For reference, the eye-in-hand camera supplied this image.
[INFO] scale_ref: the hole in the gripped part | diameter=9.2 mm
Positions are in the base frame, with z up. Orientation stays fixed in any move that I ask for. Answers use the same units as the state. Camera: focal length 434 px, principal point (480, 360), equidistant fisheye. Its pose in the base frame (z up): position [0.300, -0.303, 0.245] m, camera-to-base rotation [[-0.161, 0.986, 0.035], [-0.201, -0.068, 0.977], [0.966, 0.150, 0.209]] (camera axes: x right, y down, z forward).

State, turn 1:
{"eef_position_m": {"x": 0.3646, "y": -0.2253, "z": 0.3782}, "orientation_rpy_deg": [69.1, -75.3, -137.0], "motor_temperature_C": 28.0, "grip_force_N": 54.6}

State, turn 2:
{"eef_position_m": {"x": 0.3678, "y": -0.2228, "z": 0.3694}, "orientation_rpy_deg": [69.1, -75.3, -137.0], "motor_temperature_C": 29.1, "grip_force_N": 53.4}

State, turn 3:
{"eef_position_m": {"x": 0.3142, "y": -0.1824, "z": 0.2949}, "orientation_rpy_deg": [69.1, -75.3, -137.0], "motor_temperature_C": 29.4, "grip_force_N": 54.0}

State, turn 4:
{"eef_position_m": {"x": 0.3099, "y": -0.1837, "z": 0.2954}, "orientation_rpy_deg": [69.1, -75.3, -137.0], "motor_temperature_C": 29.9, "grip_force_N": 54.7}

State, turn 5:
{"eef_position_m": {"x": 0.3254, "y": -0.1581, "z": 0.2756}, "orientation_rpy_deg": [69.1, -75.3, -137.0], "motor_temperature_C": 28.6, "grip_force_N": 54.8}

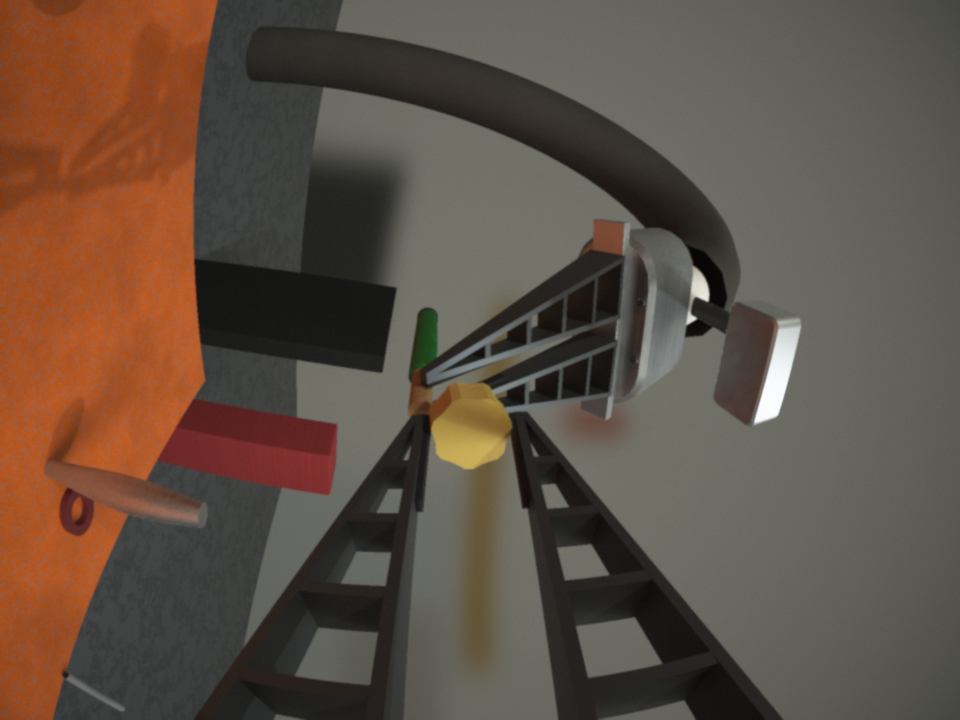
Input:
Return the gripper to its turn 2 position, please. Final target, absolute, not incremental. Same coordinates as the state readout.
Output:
{"x": 0.3678, "y": -0.2228, "z": 0.3694}

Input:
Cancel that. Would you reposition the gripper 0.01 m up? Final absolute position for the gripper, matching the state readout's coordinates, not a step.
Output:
{"x": 0.3254, "y": -0.1581, "z": 0.2856}

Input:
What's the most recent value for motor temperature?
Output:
28.6 C

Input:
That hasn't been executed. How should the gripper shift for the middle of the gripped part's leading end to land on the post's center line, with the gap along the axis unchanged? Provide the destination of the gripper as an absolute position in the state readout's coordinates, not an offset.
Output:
{"x": 0.3300, "y": -0.1556, "z": 0.2596}
